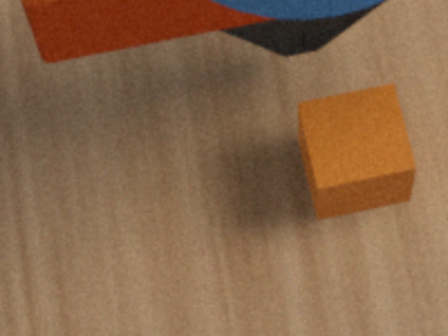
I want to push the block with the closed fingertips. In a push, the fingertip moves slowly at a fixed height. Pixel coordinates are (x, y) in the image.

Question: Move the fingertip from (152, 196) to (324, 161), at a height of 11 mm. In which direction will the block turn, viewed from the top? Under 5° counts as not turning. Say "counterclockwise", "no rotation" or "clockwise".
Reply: no rotation
